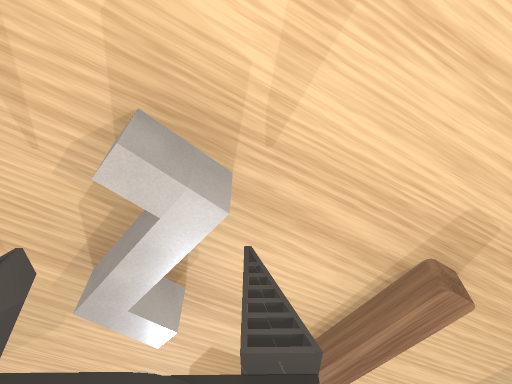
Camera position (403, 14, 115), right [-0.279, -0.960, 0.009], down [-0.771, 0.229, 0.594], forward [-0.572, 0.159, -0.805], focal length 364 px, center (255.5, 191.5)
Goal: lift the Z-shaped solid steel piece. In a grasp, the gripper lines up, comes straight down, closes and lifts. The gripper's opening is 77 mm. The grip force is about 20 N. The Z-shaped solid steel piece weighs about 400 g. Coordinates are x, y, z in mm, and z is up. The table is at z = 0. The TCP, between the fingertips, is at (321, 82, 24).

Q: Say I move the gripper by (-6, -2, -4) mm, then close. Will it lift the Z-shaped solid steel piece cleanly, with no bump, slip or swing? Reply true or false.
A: true
